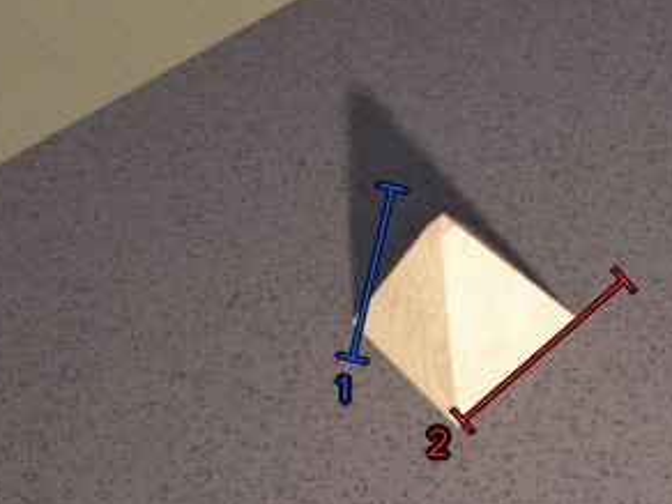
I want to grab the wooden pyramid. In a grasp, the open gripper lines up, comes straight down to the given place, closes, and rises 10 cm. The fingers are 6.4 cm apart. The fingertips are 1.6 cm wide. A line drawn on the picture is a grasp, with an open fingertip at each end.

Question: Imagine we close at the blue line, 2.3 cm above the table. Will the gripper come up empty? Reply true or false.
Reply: true
